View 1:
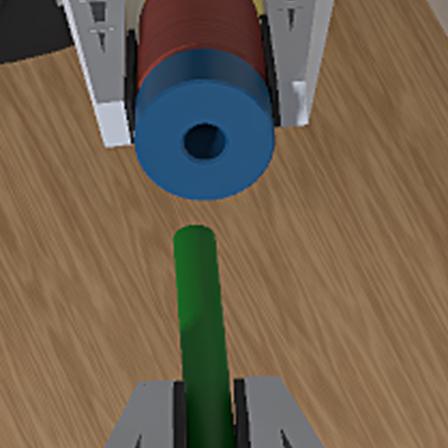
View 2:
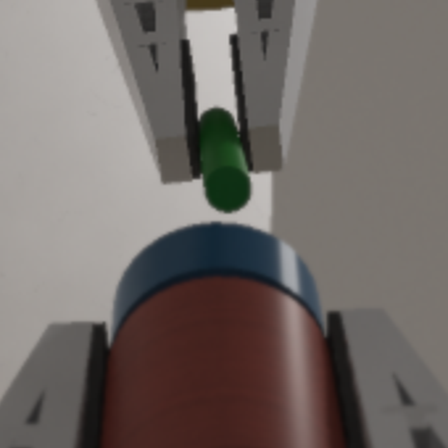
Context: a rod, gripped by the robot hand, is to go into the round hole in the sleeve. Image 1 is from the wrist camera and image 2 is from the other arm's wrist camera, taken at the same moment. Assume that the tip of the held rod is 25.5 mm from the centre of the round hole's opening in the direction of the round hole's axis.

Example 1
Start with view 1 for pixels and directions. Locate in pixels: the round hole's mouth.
(205, 143)
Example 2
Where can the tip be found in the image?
(194, 238)
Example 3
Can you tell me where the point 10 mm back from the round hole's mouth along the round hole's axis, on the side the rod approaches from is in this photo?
(206, 181)
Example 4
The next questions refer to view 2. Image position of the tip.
(228, 189)
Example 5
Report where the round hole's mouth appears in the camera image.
(216, 312)
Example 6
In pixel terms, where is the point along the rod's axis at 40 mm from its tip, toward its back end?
(217, 130)
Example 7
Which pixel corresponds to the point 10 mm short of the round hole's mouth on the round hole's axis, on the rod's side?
(214, 265)
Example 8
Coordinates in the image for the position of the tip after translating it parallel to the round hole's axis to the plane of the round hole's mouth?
(235, 298)
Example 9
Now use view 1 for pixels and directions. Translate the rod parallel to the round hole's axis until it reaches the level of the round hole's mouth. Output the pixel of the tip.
(190, 136)
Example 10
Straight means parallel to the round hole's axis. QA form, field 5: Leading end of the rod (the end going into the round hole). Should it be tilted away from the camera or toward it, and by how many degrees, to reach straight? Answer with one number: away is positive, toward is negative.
13°
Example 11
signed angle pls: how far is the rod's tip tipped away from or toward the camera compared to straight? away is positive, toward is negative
-13°
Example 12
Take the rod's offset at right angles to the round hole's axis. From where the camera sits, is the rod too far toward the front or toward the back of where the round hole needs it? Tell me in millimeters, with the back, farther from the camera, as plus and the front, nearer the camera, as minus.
-1 mm
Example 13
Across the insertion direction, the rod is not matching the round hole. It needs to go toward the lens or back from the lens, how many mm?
Back from the lens, 1 mm.
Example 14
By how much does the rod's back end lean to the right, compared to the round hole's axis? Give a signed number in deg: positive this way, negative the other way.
2
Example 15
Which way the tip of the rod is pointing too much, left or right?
It points too much to the left.
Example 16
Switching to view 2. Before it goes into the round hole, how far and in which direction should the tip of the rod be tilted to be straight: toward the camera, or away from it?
13° away from the camera
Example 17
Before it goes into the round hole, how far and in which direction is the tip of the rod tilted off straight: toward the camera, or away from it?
13° toward the camera
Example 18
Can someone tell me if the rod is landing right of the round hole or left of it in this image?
It's landing right of it.
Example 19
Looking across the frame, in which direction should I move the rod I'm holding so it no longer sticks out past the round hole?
To the left.
